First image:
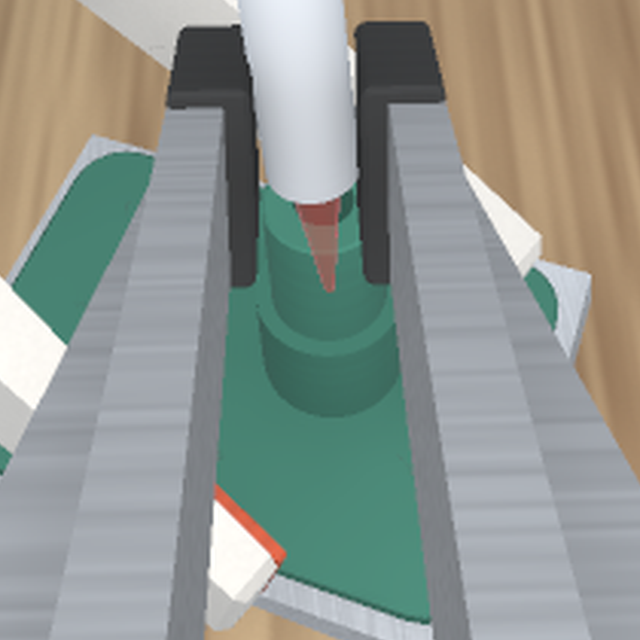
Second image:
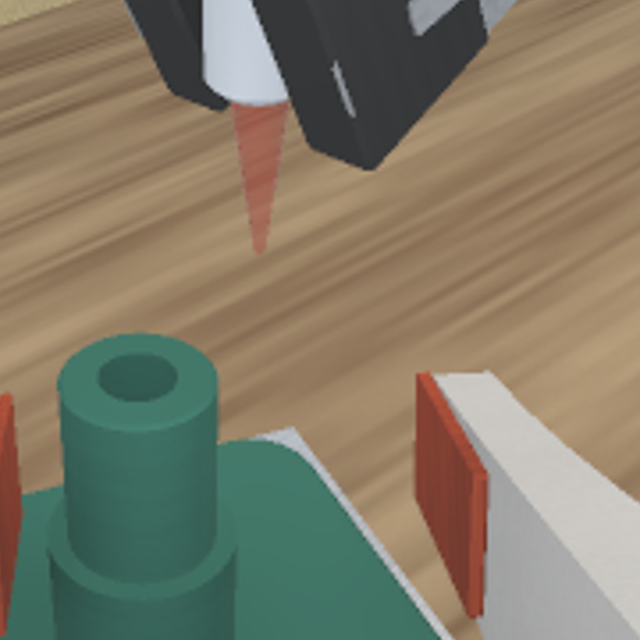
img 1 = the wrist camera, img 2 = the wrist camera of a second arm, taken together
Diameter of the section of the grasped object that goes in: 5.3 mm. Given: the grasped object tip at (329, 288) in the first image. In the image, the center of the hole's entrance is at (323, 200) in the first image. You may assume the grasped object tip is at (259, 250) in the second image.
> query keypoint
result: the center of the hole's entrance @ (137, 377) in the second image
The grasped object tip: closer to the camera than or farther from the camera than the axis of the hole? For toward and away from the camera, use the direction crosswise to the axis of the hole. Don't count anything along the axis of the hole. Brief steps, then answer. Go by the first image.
The first image: tip at (329, 288), hole at (323, 200)
The second image: tip at (259, 250), hole at (137, 377)
Let g be the gap along the axis, d the offset away from the first image's camera, and s the offset to the right in the first image
s ≈ 0.0 mm
In the first image it looks -9.1 mm out along the axis: 0.59 g + 0.81 d = -9.1
In the second image it looks 11.3 mm out along the axis: 0.8 g - 0.41 d + 0.44 s = 11.3
Solving: g = 6.1 mm, d = -15.7 mm
Answer: closer

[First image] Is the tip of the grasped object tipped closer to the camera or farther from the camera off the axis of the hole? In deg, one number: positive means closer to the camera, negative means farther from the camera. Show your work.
If it were straight, the grasped object would be seen about 33° from end-on
It's seen about 38° from end-on
Its rear end leans 38 - 33 = 5° farther from the camera, so its tip points closer to the camera
Answer: 5
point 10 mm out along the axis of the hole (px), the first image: (320, 146)
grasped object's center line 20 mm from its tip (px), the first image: (311, 157)
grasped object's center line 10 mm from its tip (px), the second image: (259, 158)
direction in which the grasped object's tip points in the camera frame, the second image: [0.09, 0.75, 0.66]
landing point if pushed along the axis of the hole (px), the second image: (257, 305)
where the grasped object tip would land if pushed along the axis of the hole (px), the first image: (331, 320)
